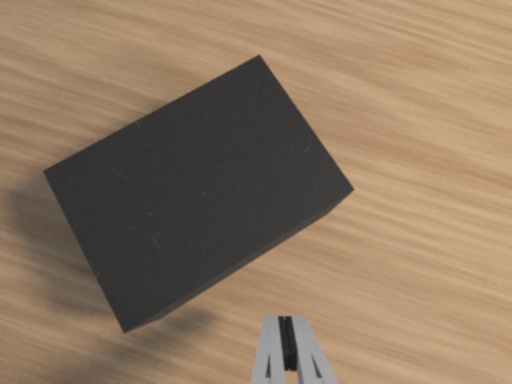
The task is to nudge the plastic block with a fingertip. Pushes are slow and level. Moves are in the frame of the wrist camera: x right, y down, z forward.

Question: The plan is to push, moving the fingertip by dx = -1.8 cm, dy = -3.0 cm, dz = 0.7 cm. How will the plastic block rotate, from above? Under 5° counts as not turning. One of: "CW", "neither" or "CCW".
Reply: neither

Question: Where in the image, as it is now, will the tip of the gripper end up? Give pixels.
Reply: (229, 226)

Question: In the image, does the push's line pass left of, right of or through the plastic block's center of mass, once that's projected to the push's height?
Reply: Through it
